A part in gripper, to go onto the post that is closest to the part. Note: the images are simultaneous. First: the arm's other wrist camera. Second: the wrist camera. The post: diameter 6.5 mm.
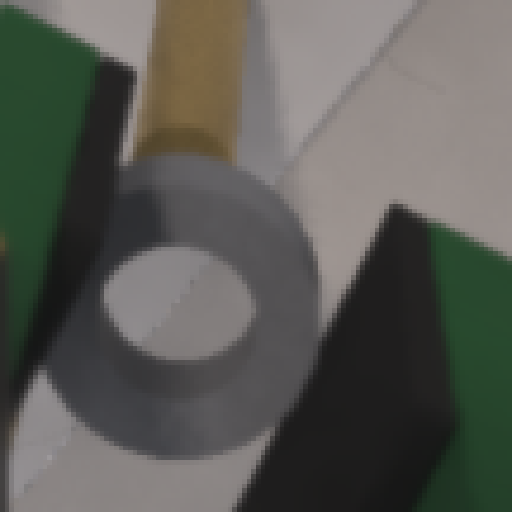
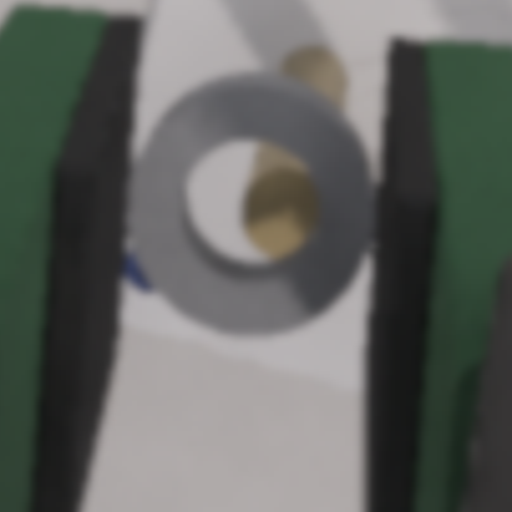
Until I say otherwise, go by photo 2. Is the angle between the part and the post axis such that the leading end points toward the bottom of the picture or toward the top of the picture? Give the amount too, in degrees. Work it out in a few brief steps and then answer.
Leading end at (255, 192)
10 mm back along its center line: (245, 229)
If it were straight, that would be at (245, 229)
The difference has a component of 0.0 px toward the bottom of the picture
At about 16.19 px/mm, that's 0.0 / 16.19 = 0.0 mm
Its rear end leans asin(0.0 / 10) = 0° that way
Answer: 0°
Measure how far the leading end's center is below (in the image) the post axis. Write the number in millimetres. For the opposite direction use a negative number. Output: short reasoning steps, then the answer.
Leading end at (255, 192), post at (286, 214)
Gap along the axis ≈ 7.6 mm
Pushed straight on, it lands at (261, 166)
Its miss has a component of 47.3 px toward the top of the picture
Scale that way ≈ 14.63 px/mm
Offset = 47.3 / 14.63 = 3.2 mm
Answer: -3.2
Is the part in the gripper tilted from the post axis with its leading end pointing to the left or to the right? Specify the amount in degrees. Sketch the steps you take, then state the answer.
Leading end at (255, 192)
10 mm back along its center line: (245, 229)
If it were straight, that would be at (245, 229)
The difference has a component of 0.0 px to the left
At about 15.9 px/mm, that's 0.0 / 15.9 = 0.0 mm
Its rear end leans asin(0.0 / 10) = 0° that way
Answer: 0°
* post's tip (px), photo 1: (181, 177)
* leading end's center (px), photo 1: (180, 286)
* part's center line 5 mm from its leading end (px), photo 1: (176, 322)
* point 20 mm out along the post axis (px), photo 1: (163, 313)
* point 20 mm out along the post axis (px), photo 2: (270, 293)
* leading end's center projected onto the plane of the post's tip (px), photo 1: (186, 235)
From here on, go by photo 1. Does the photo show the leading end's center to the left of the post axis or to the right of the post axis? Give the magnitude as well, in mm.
right, 0.8 mm
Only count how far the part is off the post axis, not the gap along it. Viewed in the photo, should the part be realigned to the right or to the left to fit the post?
Left
